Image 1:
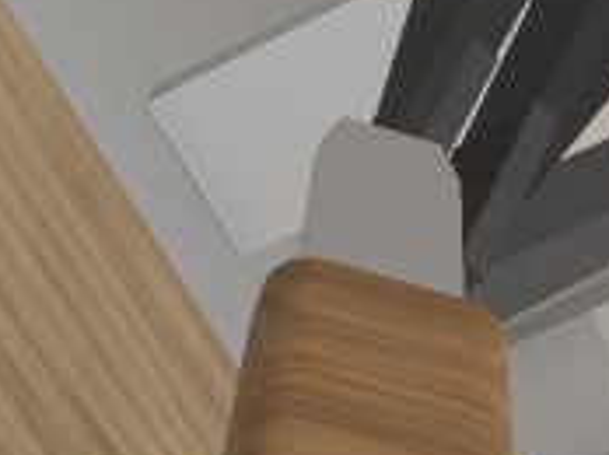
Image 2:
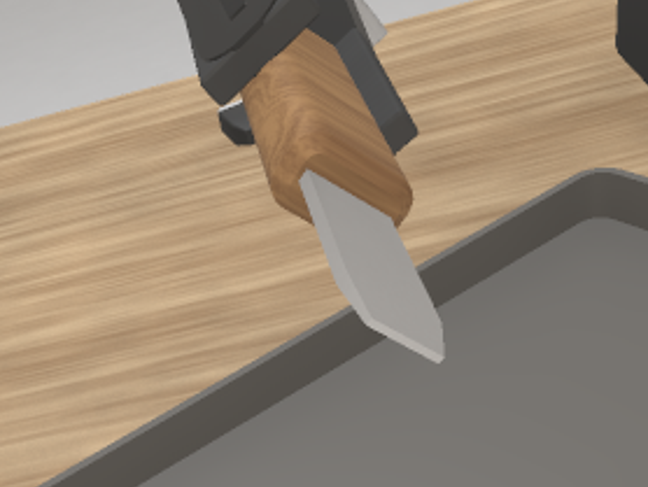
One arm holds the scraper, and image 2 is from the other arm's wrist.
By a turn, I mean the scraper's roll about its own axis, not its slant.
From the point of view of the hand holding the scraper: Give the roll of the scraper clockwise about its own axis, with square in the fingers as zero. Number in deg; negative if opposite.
15.7
